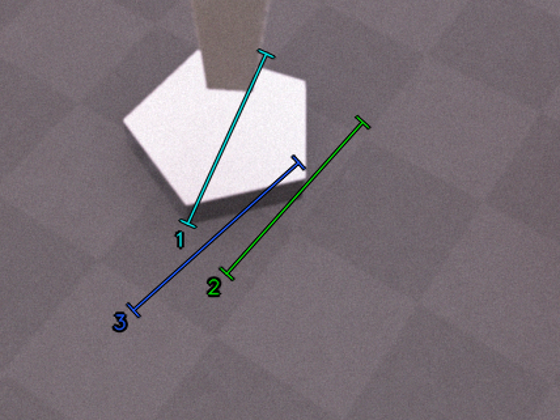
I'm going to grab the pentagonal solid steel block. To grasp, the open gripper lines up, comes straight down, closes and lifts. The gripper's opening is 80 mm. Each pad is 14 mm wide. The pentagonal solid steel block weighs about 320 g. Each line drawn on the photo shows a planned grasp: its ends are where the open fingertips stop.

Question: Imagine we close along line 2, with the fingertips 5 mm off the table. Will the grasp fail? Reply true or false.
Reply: true
